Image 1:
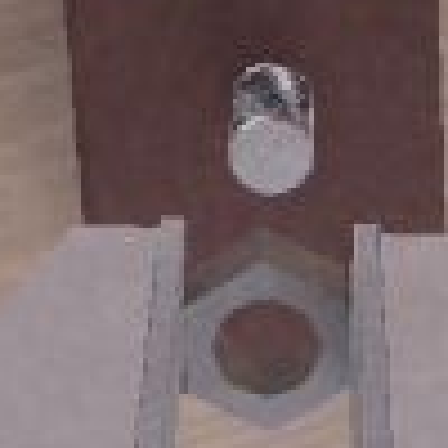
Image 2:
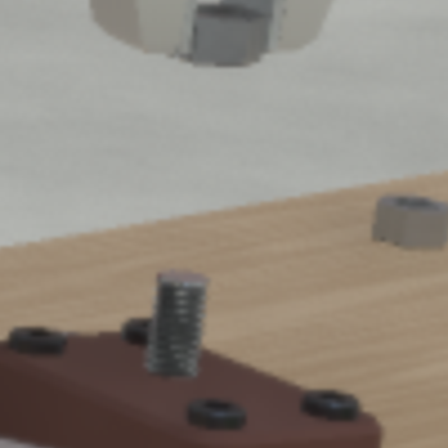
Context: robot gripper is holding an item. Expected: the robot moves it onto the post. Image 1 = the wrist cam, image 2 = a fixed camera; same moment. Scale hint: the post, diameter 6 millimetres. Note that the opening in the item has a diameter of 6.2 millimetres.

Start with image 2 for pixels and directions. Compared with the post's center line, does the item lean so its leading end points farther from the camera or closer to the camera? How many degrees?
0 degrees
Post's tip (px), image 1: [270, 156]
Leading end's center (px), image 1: [267, 309]
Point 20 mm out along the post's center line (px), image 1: [267, 282]
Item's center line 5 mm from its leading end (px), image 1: [266, 347]
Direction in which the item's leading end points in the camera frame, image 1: [0.01, -0.37, 0.93]
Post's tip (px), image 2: [183, 276]
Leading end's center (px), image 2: [210, 57]
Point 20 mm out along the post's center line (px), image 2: [205, 93]
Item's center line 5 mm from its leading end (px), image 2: [216, 11]
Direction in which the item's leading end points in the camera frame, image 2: [-0.09, 0.95, 0.30]
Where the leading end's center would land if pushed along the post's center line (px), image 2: [183, 276]
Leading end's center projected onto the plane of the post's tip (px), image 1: [271, 156]

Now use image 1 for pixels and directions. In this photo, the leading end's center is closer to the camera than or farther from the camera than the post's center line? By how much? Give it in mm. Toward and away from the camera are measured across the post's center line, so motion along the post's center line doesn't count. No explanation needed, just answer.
0.0 mm
